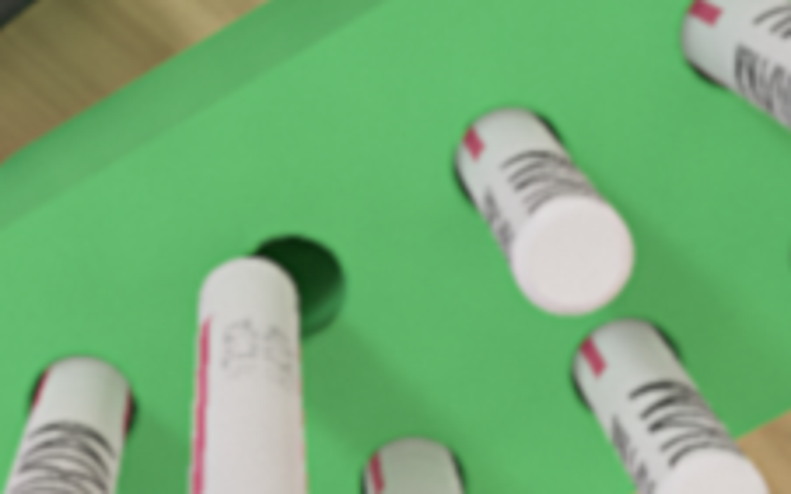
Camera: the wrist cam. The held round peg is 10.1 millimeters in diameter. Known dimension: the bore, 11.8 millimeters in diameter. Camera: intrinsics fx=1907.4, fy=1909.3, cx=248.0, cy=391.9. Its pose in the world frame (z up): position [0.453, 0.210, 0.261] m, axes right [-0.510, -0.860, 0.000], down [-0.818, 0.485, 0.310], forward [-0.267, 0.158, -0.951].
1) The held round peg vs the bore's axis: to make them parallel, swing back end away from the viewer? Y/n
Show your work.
Tip at (248, 299)
30 mm back along its center line: (248, 432)
If it were straight, that would be at (248, 386)
The difference has a component of 47.5 px away from the viewer
At about 10.35 px/mm, that's 47.5 / 10.35 = 4.6 mm
Its back end leans asin(4.6 / 30) = 9° that way, so its tip points toward the viewer
So: no
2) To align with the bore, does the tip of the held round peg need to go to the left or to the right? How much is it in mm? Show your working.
Tip at (248, 299), bore at (292, 289)
Gap along the axis ≈ 3.3 mm
Pushed straight in, it lands at (248, 290)
Its miss has a component of 44.1 px to the left
Scale that way ≈ 9.27 px/mm
Offset = 44.1 / 9.27 = 4.8 mm
So: right, 4.8 mm
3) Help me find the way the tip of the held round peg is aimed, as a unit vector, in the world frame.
[0.13, -0.08, -0.99]
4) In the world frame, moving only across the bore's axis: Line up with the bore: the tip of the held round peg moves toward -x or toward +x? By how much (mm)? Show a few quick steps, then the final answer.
Move to the right ≈ 4.8 mm, along [-0.47, -0.88, 0.00]
Move away from the viewer ≈ 0.1 mm, along [-0.88, 0.47, 0.00]
x: 4.8 × -0.47 + 0.1 × -0.88 = -2.3 mm
So: -x, 2.3 mm
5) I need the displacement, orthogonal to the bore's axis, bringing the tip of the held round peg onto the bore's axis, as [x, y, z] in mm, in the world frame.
[-2.3, -4.2, 0.0]
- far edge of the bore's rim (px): (294, 342)
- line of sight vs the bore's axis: 15 deg
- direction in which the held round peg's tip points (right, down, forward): [0.00, -0.45, 0.89]
